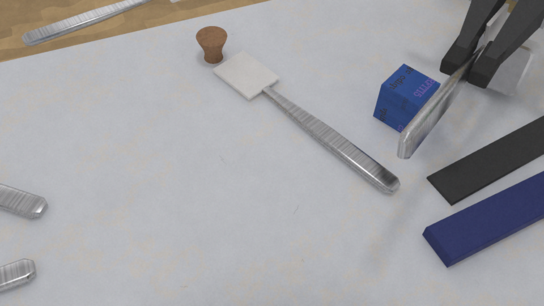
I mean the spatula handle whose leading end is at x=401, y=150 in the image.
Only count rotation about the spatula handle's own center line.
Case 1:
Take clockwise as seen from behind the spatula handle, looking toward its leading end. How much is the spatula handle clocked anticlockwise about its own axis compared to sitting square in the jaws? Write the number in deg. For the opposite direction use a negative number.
-8
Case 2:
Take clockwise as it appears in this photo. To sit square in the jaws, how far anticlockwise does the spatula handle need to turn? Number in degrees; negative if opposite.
-8
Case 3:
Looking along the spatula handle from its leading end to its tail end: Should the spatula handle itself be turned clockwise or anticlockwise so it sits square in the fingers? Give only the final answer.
Clockwise
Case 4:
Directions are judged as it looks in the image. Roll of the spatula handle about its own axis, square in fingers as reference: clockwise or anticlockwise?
Anticlockwise
